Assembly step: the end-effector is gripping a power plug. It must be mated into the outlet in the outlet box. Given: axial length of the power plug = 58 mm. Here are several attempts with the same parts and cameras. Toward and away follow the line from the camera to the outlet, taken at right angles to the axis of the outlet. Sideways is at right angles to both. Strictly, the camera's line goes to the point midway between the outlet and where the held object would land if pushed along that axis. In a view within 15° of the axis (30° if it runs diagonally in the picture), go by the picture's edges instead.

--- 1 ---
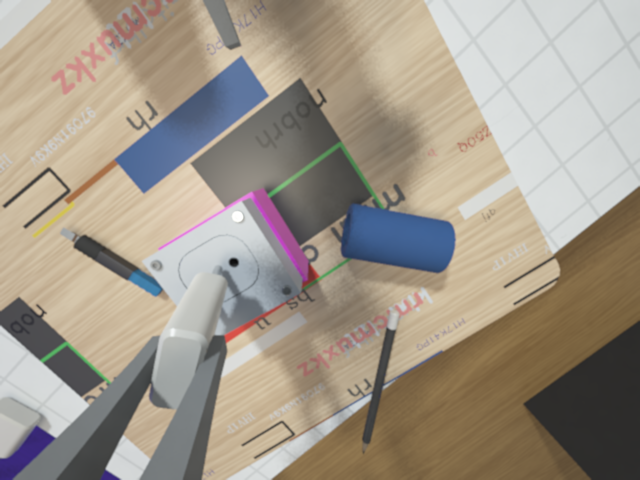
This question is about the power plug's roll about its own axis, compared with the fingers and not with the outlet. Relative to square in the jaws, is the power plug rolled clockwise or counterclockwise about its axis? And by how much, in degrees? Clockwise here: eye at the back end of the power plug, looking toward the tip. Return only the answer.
clockwise, 19°
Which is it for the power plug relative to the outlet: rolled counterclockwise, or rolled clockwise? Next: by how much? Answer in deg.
counterclockwise, 41°
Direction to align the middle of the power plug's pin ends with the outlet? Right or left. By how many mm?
right, 1.7 mm
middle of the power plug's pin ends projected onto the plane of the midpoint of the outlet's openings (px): (216, 281)

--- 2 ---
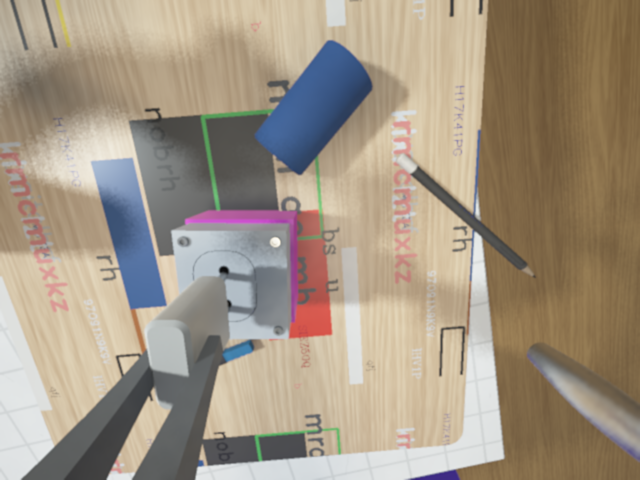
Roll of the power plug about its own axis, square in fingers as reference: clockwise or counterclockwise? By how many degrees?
0°
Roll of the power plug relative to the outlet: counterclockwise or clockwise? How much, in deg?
0°
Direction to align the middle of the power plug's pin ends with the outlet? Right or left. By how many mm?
left, 0.1 mm
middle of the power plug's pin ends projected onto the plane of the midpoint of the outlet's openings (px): (225, 292)

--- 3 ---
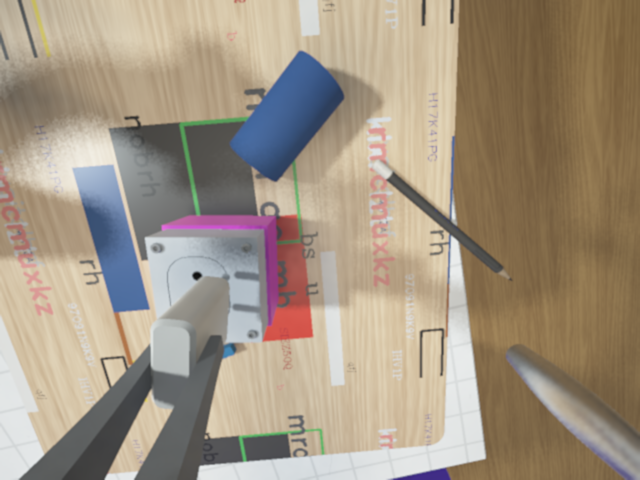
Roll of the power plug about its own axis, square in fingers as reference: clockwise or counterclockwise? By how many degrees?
clockwise, 7°
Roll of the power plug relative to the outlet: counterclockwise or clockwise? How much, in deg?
clockwise, 7°
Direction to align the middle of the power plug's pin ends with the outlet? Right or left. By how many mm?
left, 11.1 mm
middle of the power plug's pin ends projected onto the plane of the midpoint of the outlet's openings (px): (227, 290)

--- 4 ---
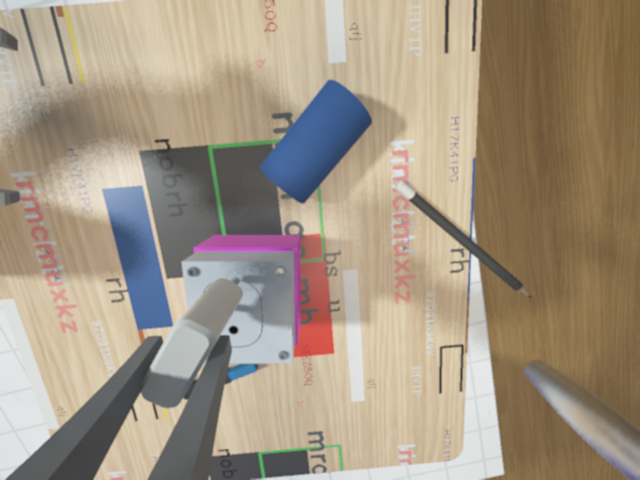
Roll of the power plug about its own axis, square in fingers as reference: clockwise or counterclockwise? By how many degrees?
clockwise, 31°
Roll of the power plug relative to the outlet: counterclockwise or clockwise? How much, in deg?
clockwise, 31°
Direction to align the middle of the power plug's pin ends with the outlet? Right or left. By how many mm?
right, 0.6 mm
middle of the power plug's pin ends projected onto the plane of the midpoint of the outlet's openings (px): (229, 292)
